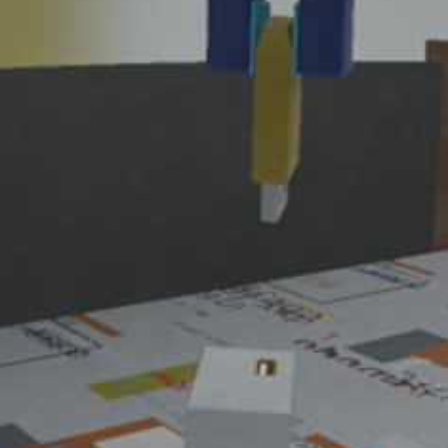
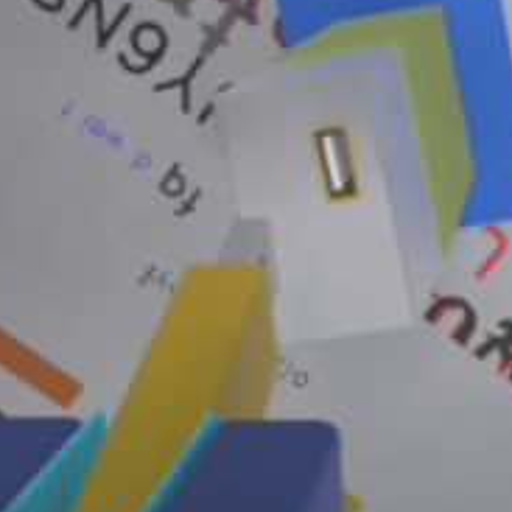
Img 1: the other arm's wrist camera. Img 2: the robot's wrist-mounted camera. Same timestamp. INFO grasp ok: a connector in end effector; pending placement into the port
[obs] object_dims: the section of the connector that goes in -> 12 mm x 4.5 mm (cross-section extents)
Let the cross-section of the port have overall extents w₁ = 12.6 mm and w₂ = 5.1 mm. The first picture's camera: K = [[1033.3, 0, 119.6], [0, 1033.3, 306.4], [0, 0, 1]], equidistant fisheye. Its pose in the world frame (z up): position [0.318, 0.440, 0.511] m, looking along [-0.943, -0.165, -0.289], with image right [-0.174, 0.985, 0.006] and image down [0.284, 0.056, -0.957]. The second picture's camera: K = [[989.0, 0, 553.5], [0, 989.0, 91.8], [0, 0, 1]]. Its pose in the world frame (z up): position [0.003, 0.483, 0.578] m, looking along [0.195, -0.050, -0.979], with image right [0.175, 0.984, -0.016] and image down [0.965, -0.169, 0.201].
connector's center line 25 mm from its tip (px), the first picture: (276, 126)
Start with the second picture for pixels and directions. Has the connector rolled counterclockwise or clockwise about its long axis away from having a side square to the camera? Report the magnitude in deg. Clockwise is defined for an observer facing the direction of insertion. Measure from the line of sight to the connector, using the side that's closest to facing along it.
counterclockwise, 23 deg
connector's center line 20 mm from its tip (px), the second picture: (217, 360)
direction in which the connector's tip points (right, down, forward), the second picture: [-0.04, -0.46, 0.89]
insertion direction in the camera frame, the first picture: [-0.01, 0.96, 0.29]
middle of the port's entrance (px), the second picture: (336, 163)
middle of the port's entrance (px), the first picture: (266, 367)
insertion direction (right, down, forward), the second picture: [0.02, -0.20, 0.98]
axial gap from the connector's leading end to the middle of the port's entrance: 45 mm
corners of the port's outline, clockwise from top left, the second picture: (314, 131), (342, 127), (358, 195), (330, 200)
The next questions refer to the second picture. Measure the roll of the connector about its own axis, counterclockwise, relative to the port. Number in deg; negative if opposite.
-10
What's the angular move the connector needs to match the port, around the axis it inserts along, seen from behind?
10 degrees counterclockwise
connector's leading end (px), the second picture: (257, 254)
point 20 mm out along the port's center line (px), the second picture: (306, 198)
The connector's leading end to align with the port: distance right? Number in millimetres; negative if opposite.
0
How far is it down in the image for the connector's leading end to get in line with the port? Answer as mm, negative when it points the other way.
0
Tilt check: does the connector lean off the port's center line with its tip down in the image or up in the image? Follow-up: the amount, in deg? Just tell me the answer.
up, 16 deg
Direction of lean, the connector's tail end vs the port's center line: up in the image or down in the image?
down
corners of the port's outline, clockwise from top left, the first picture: (258, 359), (276, 360), (274, 375), (256, 374)
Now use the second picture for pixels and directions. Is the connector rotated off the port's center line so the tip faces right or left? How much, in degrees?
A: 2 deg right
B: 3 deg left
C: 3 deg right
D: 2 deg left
B
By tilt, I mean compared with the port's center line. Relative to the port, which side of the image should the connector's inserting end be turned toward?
Right
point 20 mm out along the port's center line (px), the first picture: (269, 299)
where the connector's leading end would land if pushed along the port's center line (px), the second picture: (336, 162)
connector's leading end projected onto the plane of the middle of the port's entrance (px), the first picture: (266, 367)
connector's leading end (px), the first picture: (273, 211)
